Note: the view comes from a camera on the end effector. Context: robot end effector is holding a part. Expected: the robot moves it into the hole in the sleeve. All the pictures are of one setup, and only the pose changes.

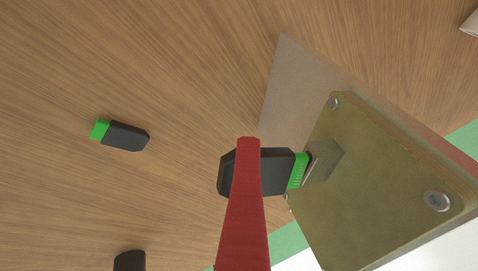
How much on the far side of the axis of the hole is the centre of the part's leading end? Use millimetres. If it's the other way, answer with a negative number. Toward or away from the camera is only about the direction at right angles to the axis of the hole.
-4.0
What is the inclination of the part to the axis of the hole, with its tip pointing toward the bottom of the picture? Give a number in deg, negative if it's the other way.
6
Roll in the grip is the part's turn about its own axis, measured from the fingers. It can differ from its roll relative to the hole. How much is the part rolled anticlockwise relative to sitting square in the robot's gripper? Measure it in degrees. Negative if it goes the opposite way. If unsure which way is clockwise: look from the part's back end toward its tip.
17

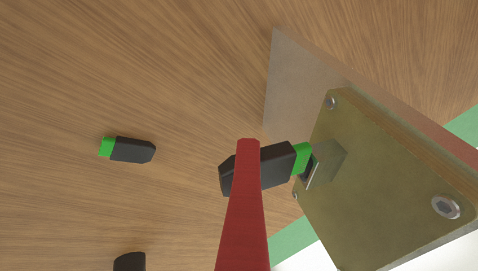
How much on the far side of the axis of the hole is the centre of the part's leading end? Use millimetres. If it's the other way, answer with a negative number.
-7.3
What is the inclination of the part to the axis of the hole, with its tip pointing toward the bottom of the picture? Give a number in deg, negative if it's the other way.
0
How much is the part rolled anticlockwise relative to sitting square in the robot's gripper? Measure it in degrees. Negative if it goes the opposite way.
0

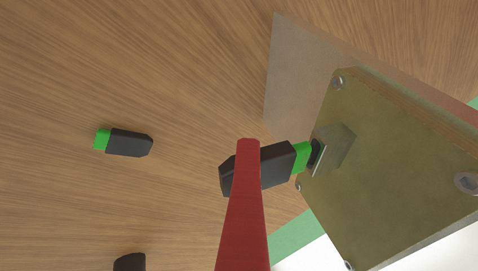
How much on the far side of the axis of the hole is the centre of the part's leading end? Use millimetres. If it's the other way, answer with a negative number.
0.1
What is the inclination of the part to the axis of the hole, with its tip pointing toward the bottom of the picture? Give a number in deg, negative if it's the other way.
0
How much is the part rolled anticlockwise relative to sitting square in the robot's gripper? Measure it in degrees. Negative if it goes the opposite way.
0
